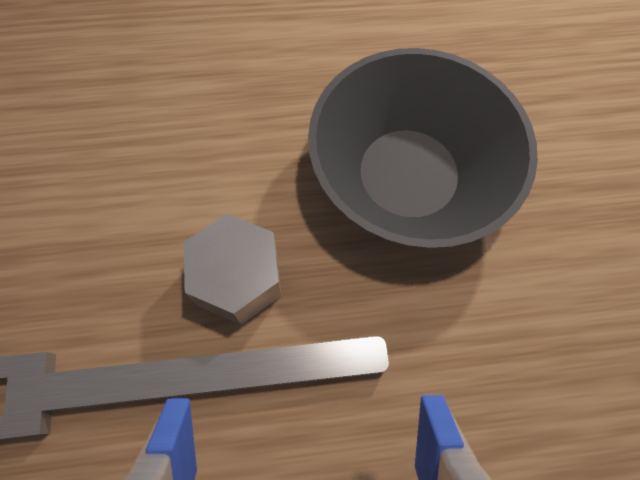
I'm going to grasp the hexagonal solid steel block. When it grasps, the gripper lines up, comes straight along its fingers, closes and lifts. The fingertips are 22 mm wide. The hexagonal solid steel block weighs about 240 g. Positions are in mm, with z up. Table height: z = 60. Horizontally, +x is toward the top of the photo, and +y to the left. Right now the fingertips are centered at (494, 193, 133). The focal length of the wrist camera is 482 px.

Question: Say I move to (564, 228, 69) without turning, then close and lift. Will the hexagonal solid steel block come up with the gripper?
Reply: Yes

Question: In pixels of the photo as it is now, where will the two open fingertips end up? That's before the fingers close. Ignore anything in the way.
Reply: (159, 263) and (297, 262)
